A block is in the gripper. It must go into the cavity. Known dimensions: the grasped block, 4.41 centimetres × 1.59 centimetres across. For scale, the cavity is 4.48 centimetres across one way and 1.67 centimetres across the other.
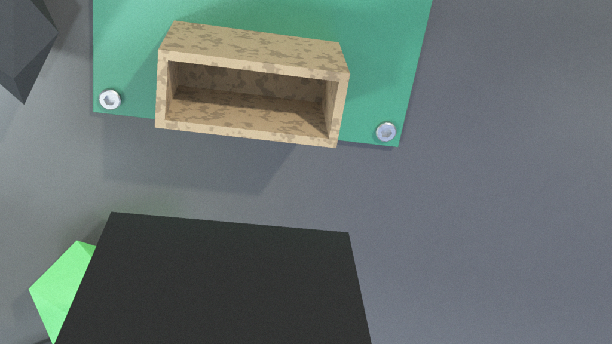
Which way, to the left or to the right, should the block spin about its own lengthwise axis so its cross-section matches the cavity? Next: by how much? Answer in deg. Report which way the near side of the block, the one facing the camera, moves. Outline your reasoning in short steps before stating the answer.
Across its leading end, its midline runs from [111, 247] to [341, 265]
Matched to the cavity, that would run from [111, 245] to [341, 267]
So it's rolled about 1° to the left
Final answer: 1 deg right
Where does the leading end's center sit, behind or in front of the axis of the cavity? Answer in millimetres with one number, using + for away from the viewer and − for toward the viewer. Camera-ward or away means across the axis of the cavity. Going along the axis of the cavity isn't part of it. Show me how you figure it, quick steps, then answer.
Leading end at [228, 256], cavity at [251, 100]
Gap along the axis ≈ 58.3 mm
Pushed straight in, it lands at [240, 134]
Its miss has a component of 34.2 px away from the viewer
Scale that way ≈ 3.43 px/mm
Offset = 34.2 / 3.43 = 10.0 mm
Final answer: 10.0
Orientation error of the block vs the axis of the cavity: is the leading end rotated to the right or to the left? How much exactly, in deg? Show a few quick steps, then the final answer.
Leading end at [228, 256]
20 mm back along its center line: [222, 326]
If it were straight, that would be at [222, 326]
The difference has a component of 0.0 px to the left
At about 6.14 px/mm, that's 0.0 / 6.14 = 0.0 mm
Its rear end leans asin(0.0 / 20) = 0° that way
Final answer: 0 deg
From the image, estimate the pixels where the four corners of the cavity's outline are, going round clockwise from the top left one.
[167, 60], [339, 81], [328, 138], [164, 119]
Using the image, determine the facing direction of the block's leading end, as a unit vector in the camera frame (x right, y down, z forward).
[-0.05, -0.46, 0.89]
